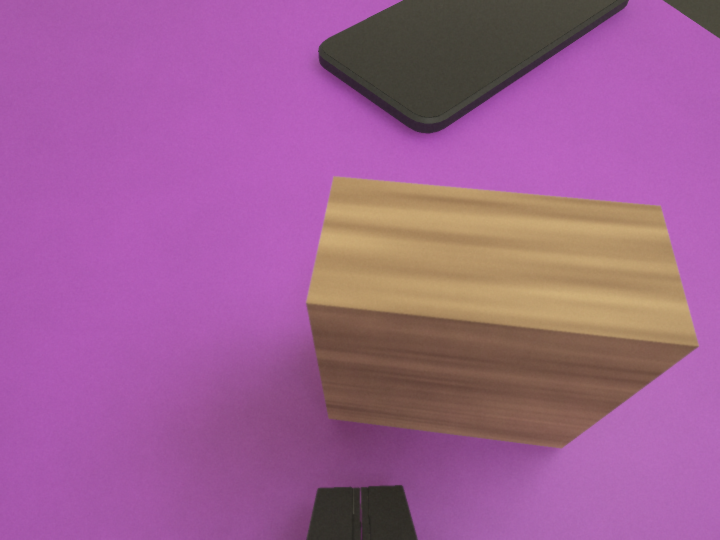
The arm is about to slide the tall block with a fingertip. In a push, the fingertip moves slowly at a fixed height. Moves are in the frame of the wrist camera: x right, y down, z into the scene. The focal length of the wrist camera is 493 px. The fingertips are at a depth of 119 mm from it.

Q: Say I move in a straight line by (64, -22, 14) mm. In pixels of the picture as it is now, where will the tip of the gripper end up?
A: (598, 408)

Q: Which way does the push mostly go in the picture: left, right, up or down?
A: right

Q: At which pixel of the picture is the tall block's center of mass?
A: (464, 331)

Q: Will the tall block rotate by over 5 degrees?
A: Yes
